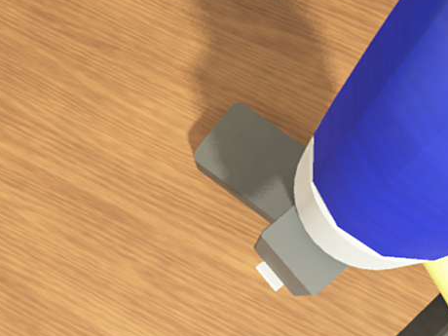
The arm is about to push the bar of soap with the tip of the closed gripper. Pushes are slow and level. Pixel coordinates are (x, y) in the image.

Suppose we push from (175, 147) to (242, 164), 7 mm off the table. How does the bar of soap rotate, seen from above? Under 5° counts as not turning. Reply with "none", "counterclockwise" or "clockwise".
none
